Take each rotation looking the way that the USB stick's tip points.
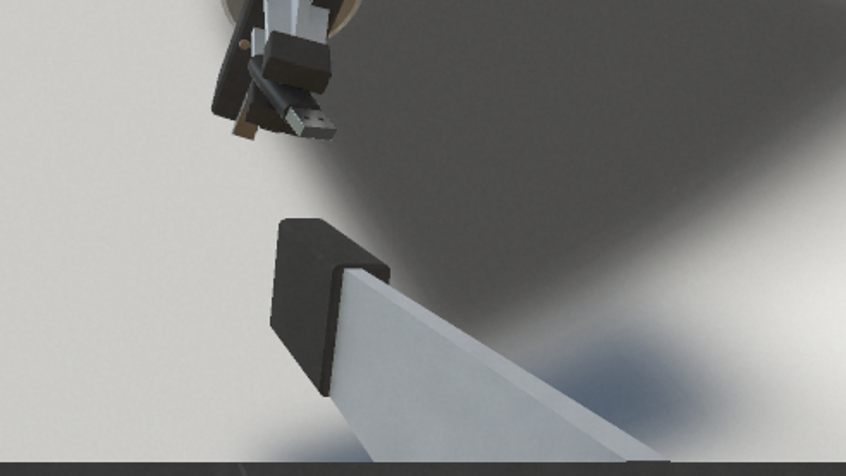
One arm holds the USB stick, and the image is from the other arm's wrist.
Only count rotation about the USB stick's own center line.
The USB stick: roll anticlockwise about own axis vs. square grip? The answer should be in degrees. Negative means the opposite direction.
2
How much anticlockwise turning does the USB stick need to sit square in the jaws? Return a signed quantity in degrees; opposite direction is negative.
-2
